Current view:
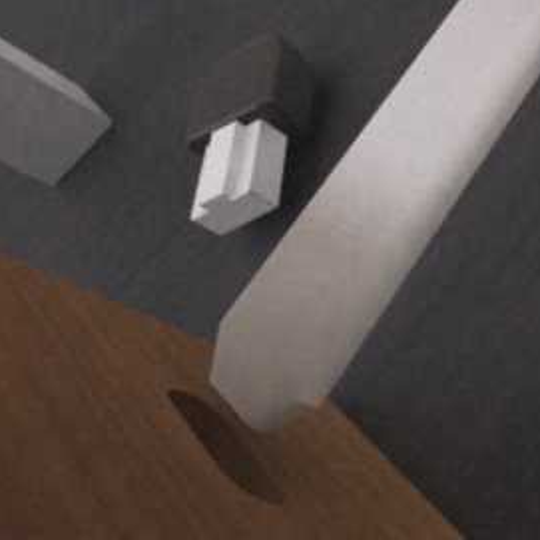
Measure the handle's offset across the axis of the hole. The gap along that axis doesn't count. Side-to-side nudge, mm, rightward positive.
1 mm
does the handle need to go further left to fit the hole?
no
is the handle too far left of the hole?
yes
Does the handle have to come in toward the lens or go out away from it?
in
